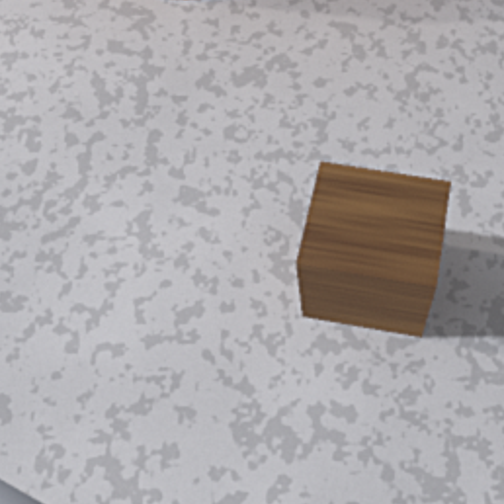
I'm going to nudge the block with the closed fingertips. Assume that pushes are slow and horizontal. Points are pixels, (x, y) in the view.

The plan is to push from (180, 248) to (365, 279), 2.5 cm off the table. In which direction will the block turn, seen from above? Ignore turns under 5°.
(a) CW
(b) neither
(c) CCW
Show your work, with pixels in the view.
In the view, it goes mostly right.
The center of mass is at (372, 252). Projected to the push's height, it's at (374, 236).
The push's line passes below the center of mass.
Pushing right, below the center of mass, turns it counterclockwise.
Answer: c
